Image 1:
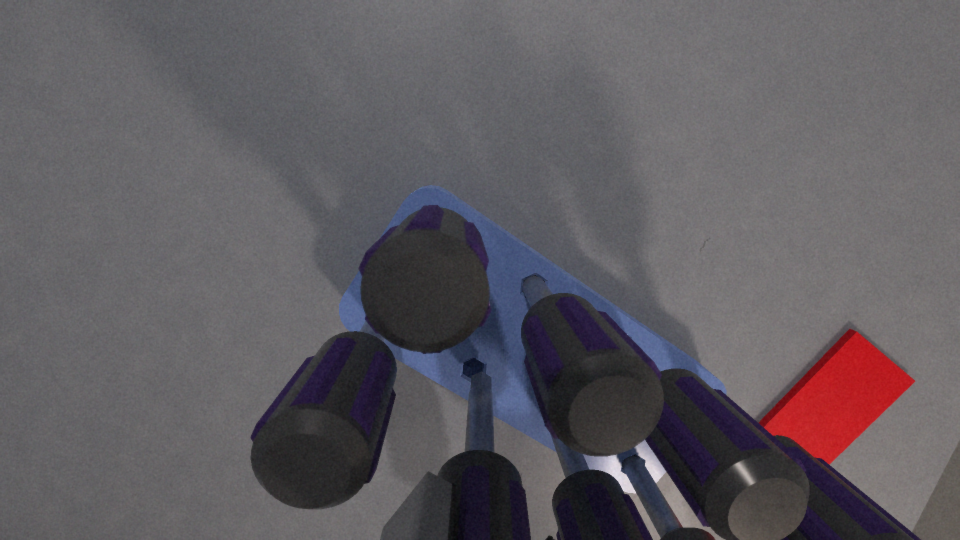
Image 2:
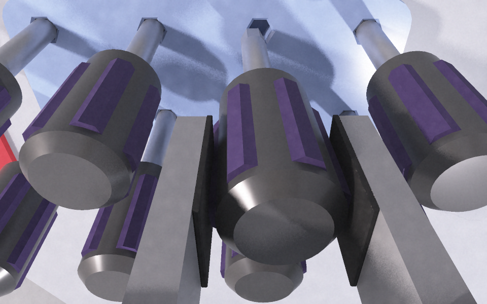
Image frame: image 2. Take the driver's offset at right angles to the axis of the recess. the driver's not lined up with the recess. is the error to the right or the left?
to the left
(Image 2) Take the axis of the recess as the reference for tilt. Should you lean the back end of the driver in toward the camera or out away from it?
away
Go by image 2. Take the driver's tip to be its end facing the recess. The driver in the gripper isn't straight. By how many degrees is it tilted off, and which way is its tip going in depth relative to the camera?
3°, tip away from the camera
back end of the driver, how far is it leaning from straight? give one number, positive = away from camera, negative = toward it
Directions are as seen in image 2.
-3°
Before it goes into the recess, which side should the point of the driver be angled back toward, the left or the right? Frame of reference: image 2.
It should be angled back toward the right.
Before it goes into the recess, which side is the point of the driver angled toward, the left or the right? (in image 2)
It's angled toward the left.
